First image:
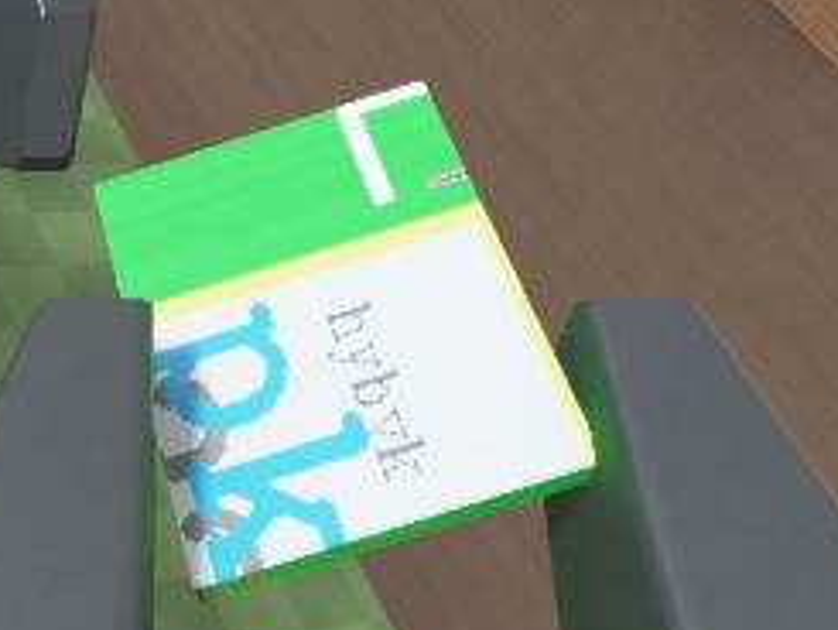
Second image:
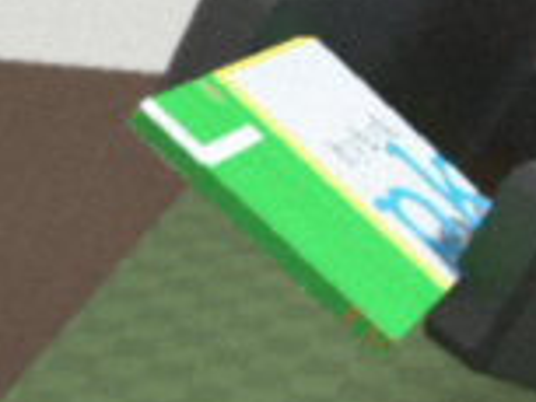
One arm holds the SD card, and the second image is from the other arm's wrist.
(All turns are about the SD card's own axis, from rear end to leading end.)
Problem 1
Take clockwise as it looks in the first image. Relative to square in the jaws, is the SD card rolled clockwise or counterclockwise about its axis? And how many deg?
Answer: counterclockwise, 13 deg
